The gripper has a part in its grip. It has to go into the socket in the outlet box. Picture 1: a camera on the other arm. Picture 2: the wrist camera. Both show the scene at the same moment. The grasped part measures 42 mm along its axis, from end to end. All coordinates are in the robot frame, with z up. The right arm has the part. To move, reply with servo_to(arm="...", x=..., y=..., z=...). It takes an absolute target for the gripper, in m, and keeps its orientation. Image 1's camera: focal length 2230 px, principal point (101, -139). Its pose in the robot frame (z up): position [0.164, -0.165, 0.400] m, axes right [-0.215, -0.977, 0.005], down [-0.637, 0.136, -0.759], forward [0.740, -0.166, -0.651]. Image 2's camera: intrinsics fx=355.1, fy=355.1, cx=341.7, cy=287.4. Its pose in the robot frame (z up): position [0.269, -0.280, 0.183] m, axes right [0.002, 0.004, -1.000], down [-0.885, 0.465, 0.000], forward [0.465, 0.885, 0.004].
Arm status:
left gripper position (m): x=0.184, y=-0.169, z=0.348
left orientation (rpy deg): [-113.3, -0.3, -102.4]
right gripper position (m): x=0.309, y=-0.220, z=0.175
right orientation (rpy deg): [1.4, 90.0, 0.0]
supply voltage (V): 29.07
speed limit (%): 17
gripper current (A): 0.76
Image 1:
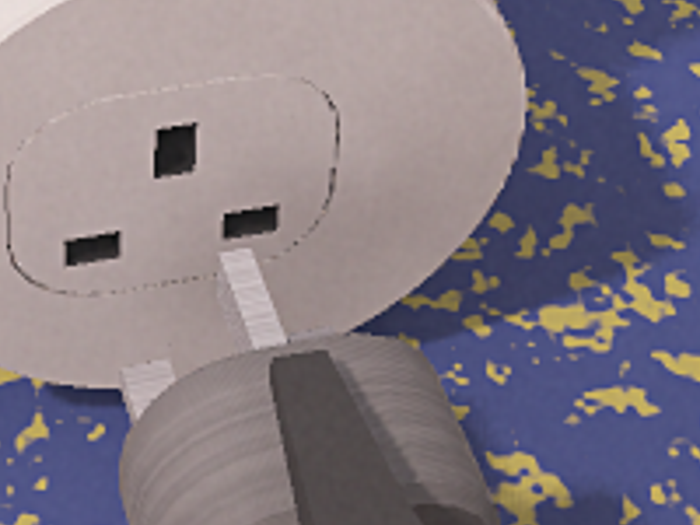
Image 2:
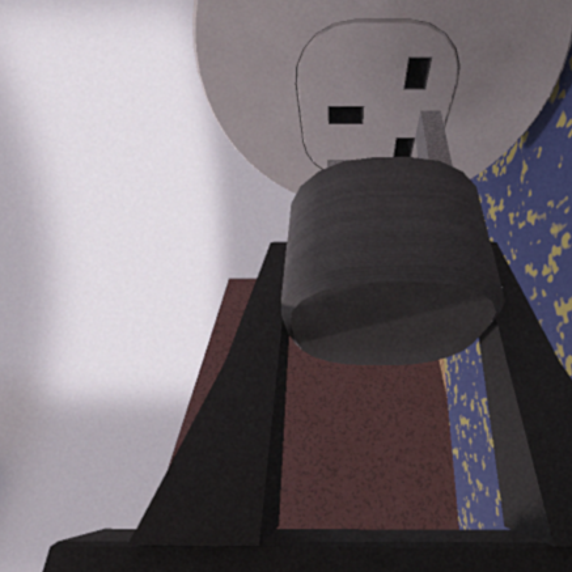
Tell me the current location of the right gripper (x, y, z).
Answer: x=0.309, y=-0.220, z=0.175
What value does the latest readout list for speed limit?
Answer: 17%
